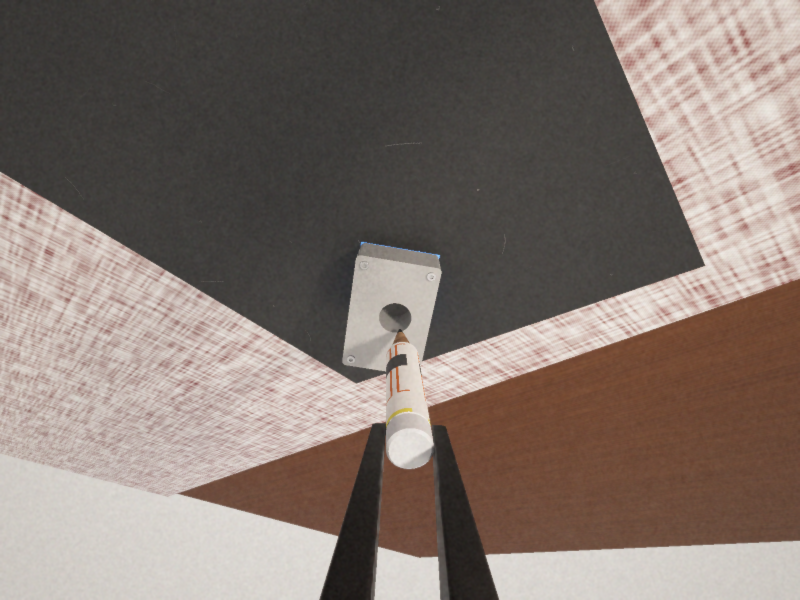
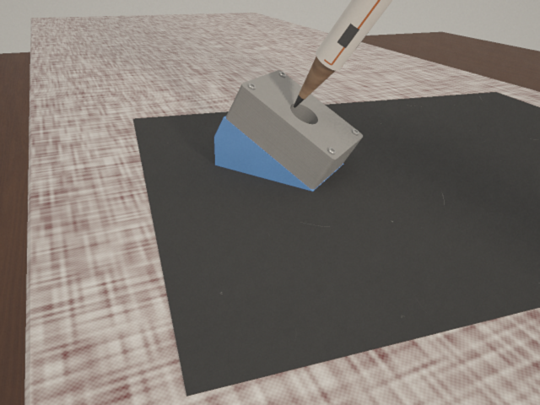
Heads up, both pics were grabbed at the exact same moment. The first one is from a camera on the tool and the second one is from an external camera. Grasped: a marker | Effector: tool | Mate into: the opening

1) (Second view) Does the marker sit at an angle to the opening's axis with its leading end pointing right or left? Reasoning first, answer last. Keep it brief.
Leading end at [294, 106]
50 mm back along its center line: [340, 44]
If it were straight, that would be at [334, 38]
The difference has a component of 7.5 px right
At about 1.76 px/mm, that's 7.5 / 1.76 = 4.3 mm
Its rear end leans asin(4.3 / 50) = 5° that way, so its leading end points left
Answer: left

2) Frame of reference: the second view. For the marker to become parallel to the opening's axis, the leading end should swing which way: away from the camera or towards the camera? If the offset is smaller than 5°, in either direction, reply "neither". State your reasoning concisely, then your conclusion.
If it were straight, the marker would be seen about 63° from end-on
It's seen about 60° from end-on
Its rear end leans 63 - 60 = 3° towards the camera, so its leading end points away from the camera
Answer: neither
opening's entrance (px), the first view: [395, 318]
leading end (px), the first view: [399, 330]
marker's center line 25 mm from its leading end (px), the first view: [401, 346]
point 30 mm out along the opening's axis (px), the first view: [393, 341]
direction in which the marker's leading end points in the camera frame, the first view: [-0.03, -0.31, 0.95]
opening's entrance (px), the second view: [304, 113]
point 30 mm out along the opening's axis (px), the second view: [327, 75]
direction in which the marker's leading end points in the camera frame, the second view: [-0.49, 0.58, 0.66]
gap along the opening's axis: 1.6 mm
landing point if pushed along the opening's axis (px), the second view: [293, 108]
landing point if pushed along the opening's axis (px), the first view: [400, 328]

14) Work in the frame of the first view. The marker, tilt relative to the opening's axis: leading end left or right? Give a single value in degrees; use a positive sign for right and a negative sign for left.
-3

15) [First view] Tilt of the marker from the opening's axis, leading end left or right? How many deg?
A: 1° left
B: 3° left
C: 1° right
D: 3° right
B
